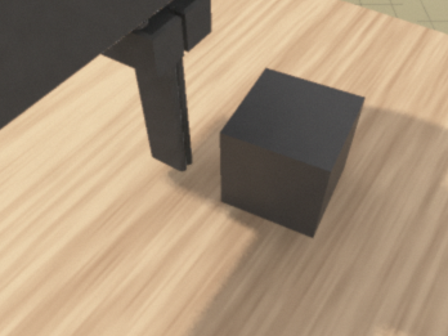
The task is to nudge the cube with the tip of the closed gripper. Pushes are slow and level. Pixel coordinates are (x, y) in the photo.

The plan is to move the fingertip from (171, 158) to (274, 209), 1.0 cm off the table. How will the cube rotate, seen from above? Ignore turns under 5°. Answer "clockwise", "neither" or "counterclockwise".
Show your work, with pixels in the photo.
In the photo, it goes mostly right.
The center of mass is at (289, 152). Projected to the push's height, it's at (286, 170).
The push's line passes below the center of mass.
Pushing right, below the center of mass, turns it counterclockwise.
Answer: counterclockwise
